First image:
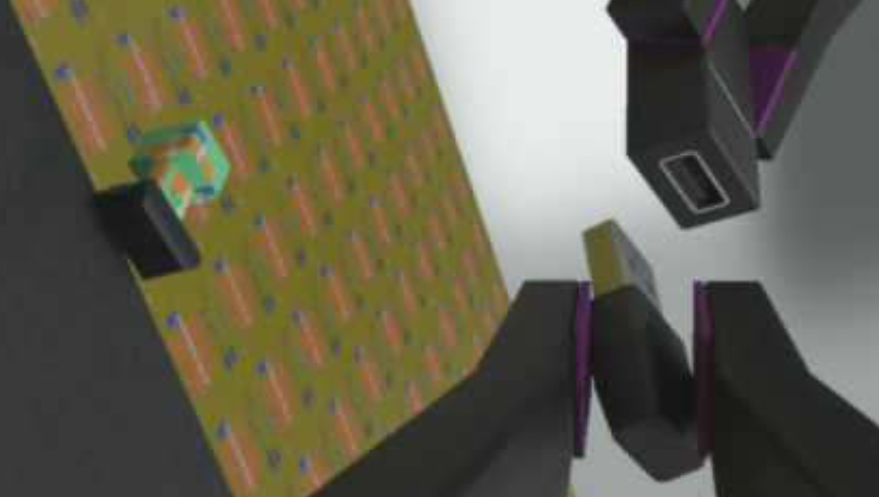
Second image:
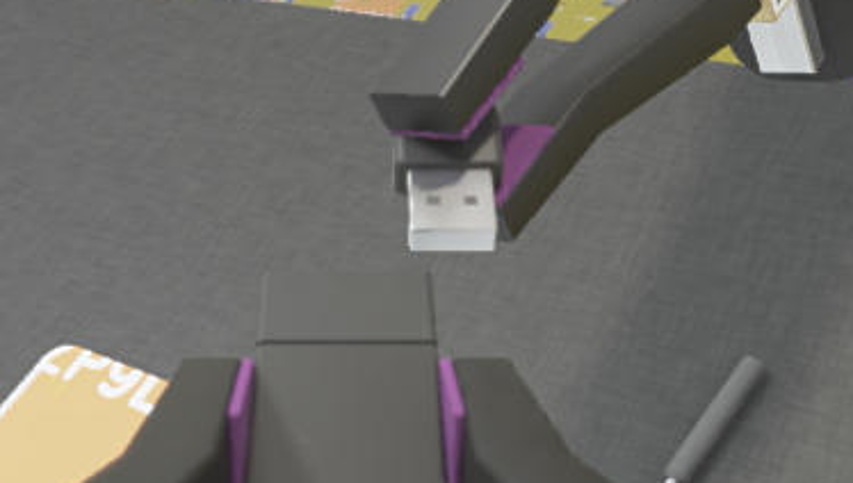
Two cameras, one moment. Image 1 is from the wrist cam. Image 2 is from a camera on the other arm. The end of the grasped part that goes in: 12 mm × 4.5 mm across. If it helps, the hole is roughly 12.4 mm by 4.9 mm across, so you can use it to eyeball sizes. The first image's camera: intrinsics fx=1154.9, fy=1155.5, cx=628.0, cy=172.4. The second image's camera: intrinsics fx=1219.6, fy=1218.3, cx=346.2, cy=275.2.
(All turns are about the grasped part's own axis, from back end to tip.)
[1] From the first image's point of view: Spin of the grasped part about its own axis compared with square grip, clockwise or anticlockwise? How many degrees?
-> Anticlockwise, 25.2°
